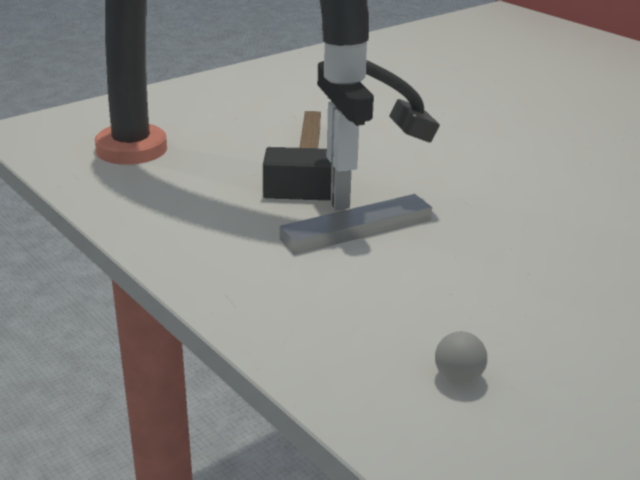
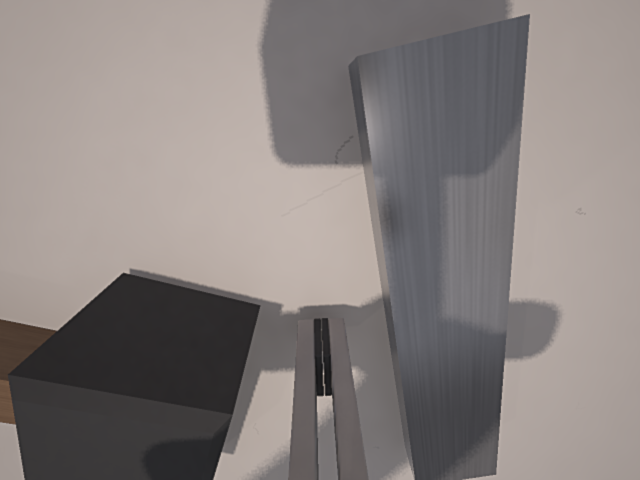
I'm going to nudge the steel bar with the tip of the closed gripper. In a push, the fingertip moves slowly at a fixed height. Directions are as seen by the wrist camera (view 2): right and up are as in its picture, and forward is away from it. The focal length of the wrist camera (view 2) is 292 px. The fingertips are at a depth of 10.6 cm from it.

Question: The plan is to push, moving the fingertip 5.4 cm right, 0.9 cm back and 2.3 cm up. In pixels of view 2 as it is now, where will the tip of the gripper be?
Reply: (483, 278)

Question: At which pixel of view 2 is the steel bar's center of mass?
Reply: (440, 322)

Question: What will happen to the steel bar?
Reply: It slides, and turns clockwise by about 20° (seen from above).

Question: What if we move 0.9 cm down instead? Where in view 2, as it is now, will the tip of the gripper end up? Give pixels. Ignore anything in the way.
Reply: (321, 360)

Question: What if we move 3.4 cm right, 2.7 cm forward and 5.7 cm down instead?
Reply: (395, 442)

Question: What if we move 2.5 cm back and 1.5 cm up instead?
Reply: (322, 314)
